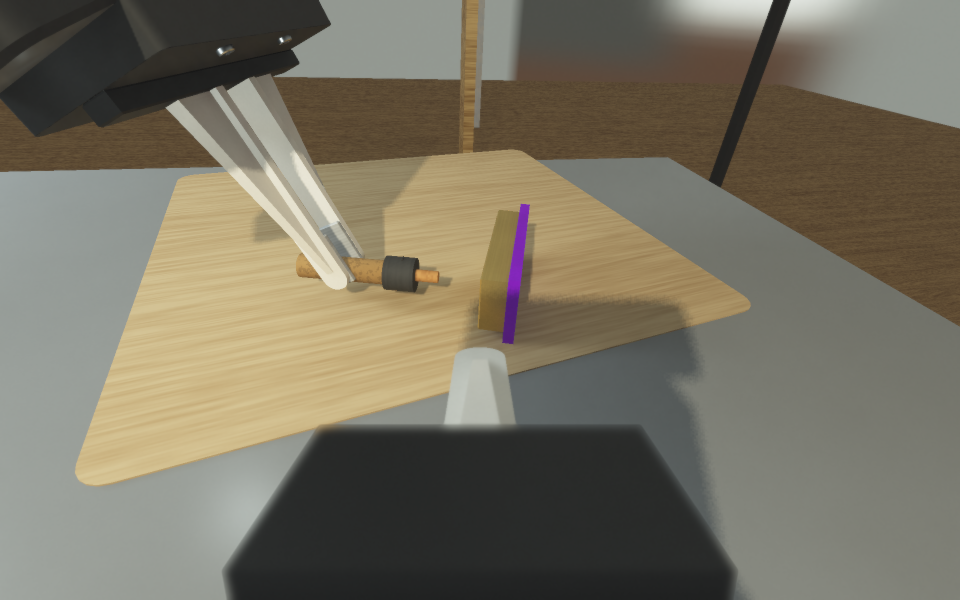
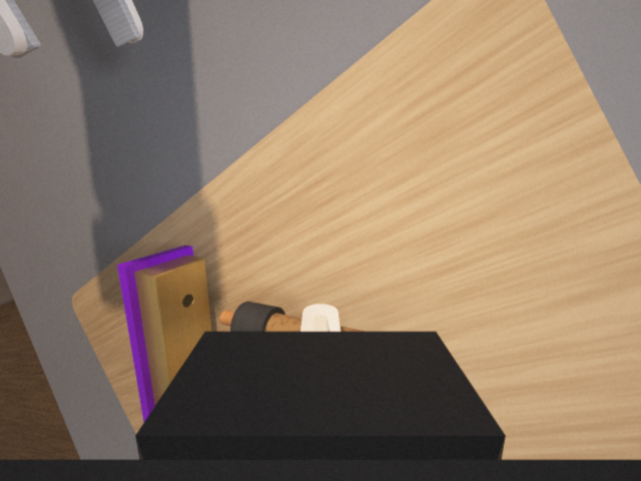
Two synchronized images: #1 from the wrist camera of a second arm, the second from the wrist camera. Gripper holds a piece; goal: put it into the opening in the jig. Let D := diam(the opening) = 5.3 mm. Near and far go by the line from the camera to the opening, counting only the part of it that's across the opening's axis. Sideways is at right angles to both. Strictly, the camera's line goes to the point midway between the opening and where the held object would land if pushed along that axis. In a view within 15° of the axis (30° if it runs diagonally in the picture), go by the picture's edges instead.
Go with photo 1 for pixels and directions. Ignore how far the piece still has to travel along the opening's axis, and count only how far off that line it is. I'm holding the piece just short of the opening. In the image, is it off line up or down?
up
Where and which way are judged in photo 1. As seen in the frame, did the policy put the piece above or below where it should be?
Above
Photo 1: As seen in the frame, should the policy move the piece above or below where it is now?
Below
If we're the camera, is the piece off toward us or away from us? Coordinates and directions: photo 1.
away from us
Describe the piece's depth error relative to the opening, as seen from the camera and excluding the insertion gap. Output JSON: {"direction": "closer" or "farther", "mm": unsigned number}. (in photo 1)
{"direction": "farther", "mm": 1}
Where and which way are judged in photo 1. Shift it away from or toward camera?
Toward
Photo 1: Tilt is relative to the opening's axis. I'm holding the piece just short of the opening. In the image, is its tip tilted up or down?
Up
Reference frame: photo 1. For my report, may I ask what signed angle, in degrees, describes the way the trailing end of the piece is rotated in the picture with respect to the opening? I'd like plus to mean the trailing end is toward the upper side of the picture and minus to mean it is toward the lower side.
-2°
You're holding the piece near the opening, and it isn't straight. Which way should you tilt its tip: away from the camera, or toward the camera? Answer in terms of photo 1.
toward
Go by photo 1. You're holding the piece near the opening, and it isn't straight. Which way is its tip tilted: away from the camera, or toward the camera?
away
